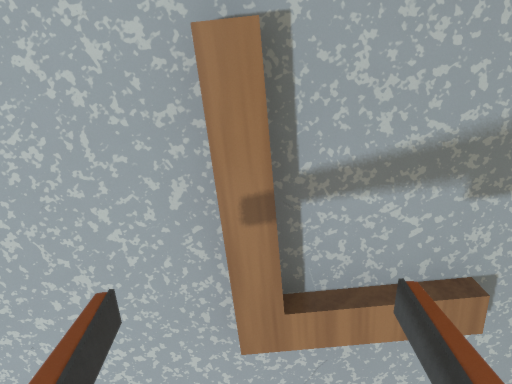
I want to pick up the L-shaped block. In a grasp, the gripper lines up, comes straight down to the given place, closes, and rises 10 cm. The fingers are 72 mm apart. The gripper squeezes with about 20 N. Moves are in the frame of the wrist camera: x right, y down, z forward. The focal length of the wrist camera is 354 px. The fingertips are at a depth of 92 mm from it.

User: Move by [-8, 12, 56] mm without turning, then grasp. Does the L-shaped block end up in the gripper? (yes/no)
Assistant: yes
